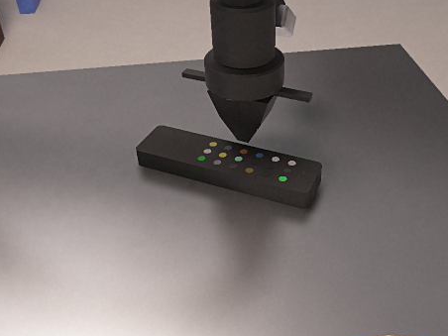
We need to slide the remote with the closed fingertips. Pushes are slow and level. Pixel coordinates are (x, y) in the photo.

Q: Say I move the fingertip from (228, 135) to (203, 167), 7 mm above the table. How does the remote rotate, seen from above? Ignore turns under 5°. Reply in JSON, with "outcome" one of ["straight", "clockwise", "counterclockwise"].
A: {"outcome": "counterclockwise"}
